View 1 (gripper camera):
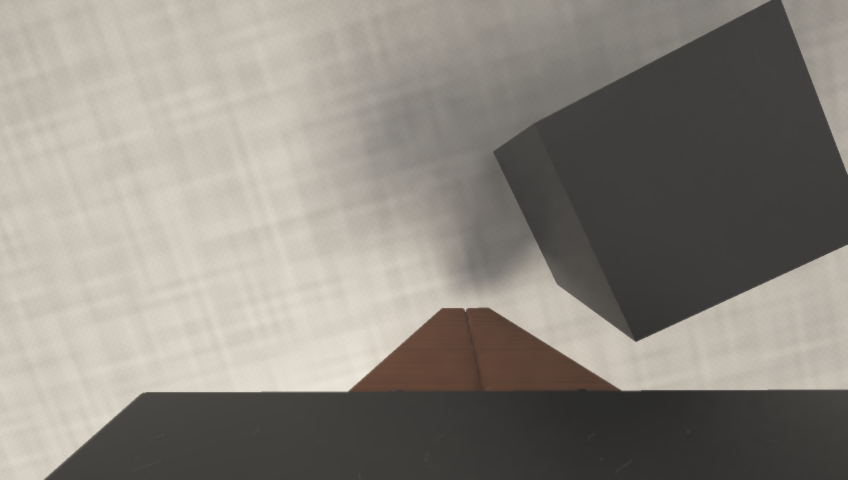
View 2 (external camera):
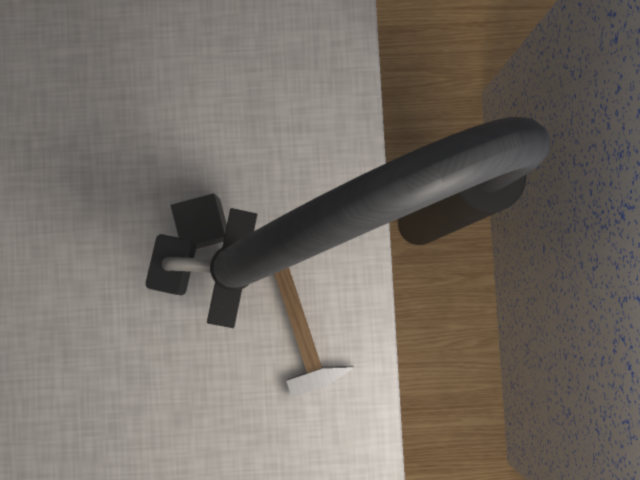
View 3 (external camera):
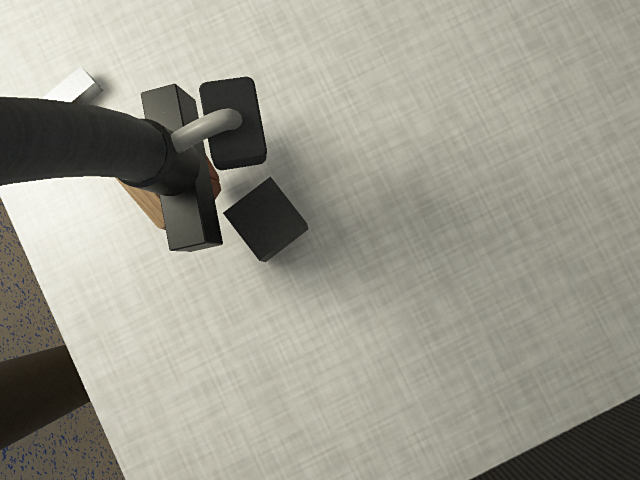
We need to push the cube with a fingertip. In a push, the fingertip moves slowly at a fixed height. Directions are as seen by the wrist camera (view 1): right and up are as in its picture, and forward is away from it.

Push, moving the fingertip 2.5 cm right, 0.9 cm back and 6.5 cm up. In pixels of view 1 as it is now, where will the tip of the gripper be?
(550, 116)

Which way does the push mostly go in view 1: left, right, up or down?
up

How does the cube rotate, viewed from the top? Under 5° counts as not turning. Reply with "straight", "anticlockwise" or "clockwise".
clockwise
